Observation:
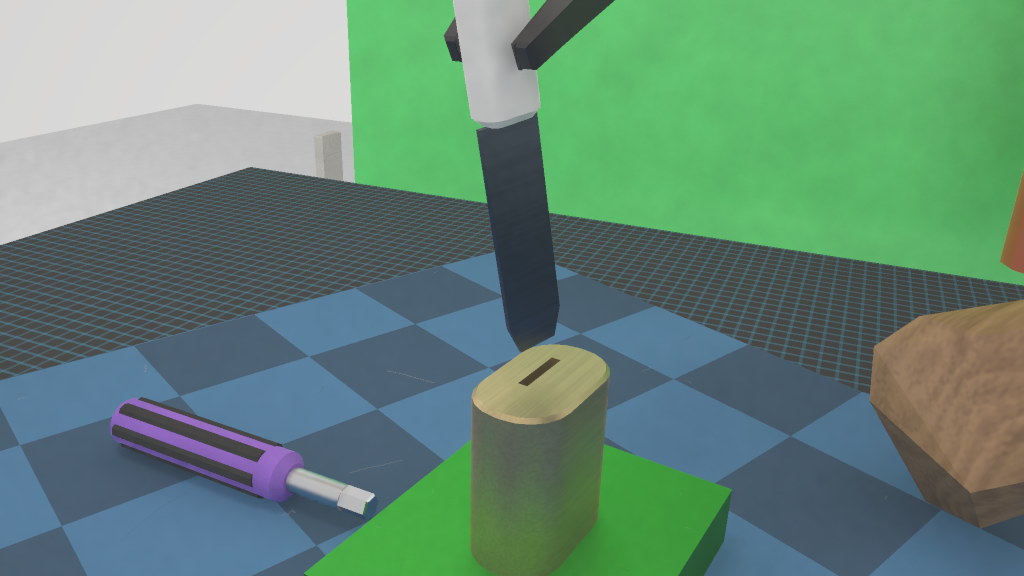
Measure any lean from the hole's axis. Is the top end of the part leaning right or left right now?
Left

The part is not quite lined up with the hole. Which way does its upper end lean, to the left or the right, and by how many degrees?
To the left, 9°

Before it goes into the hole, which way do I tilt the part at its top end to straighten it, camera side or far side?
Far side

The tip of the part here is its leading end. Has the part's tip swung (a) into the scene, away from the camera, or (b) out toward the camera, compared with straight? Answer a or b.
a

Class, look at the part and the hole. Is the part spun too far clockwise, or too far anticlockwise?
clockwise

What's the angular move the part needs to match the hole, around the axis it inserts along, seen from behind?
21 degrees counterclockwise

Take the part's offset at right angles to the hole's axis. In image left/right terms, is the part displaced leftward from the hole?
Yes

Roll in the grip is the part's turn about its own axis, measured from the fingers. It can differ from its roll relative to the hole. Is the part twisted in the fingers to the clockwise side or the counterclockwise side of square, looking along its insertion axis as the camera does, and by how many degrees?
the clockwise side, 20 degrees

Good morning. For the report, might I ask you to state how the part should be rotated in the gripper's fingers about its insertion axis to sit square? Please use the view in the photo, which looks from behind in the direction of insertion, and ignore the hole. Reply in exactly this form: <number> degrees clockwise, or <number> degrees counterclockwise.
20 degrees counterclockwise

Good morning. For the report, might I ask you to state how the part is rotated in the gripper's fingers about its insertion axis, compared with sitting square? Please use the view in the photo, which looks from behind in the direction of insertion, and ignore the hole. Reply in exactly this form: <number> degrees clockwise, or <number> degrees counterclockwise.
20 degrees clockwise
